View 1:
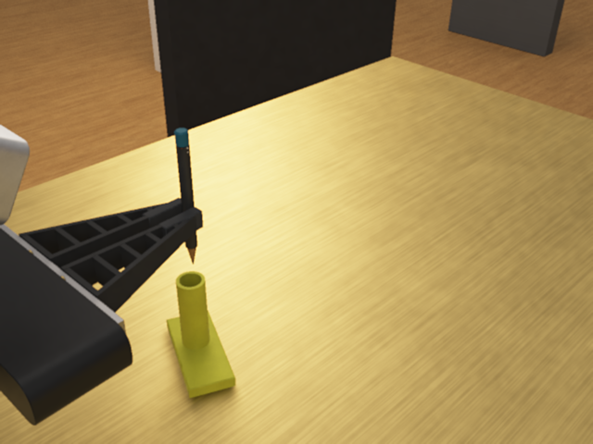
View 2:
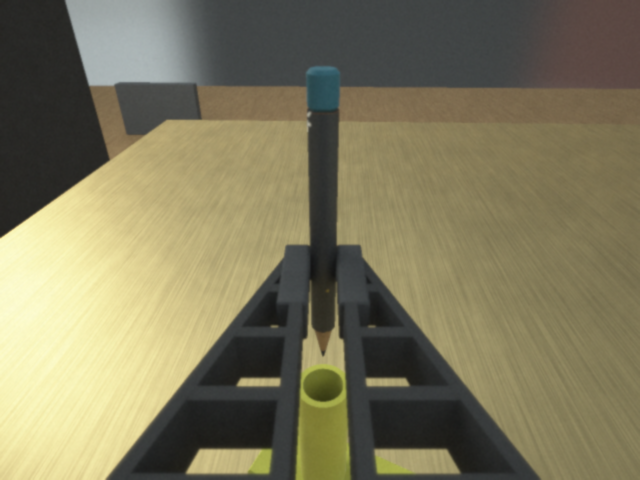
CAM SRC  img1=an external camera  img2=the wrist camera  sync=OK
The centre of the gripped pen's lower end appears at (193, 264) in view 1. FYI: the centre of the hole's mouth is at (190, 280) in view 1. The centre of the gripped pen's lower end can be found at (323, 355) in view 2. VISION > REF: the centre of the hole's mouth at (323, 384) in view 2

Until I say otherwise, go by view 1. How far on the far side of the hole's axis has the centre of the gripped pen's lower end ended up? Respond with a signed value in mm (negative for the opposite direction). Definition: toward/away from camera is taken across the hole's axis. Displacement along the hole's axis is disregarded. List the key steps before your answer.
View 1: lower end at (193, 264), hole at (190, 280)
View 2: lower end at (323, 355), hole at (323, 384)
Let g be the gap along the axis, d the offset away from view 1's camera, and s the offset to the right in view 1
s ≈ 2.8 mm
In view 1 it looks 10.6 mm out along the axis: 0.79 g + 0.62 d = 10.6
In view 2 it looks 0.0 mm across the axis (right is positive): -0.8 d + 0.6 s = 0.0
Solving: g = 11.8 mm, d = 2.1 mm
=> 2.1

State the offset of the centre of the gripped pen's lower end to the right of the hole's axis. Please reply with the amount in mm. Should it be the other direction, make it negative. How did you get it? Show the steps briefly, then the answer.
Lower end at (193, 264), hole at (190, 280)
Gap along the axis ≈ 11.8 mm
Pushed straight in, it lands at (194, 277)
Its miss has a component of 4.1 px right
Scale that way ≈ 1.46 px/mm
Offset = 4.1 / 1.46 = 2.8 mm
=> 2.8
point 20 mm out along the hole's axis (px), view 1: (188, 256)
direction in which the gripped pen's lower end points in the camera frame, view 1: [-0.02, 0.83, 0.55]
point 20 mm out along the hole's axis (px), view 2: (323, 347)
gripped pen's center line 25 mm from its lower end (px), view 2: (323, 304)
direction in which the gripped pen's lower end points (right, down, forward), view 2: [0.00, 0.86, 0.52]
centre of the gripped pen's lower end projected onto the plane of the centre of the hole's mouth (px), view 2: (323, 377)
